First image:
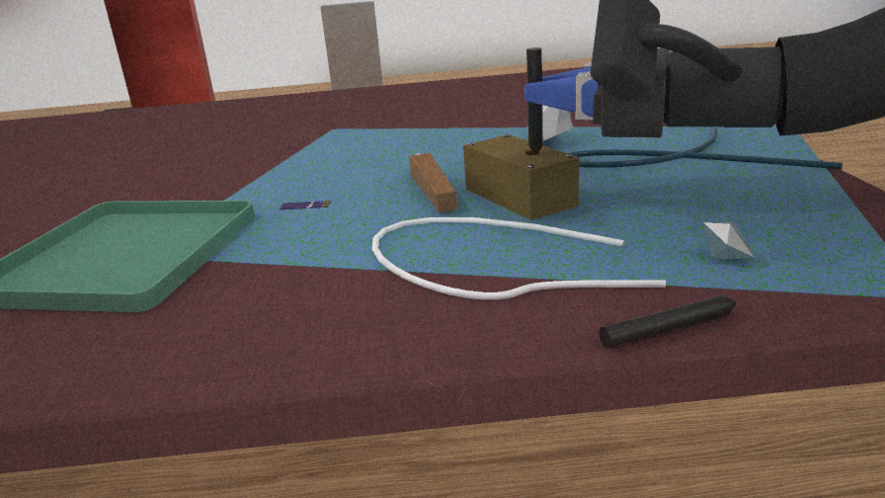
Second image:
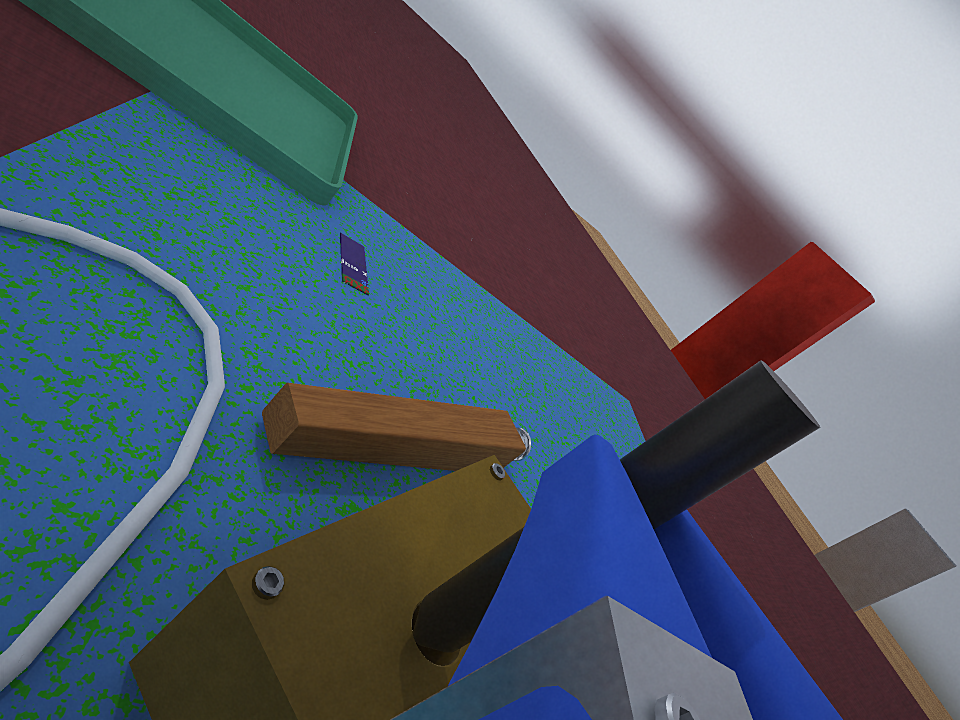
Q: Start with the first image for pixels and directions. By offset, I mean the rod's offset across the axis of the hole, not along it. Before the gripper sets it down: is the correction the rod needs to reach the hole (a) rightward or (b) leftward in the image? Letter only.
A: b

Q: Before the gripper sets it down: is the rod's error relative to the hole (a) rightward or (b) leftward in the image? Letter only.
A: a

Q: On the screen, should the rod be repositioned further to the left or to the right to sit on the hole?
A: It should be repositioned further to the left.

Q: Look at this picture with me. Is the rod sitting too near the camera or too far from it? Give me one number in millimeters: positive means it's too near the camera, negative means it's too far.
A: +5.6 mm

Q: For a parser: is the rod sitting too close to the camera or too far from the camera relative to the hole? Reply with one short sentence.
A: It is too close to the camera.

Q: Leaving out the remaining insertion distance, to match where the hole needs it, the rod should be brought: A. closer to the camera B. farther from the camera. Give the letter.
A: B
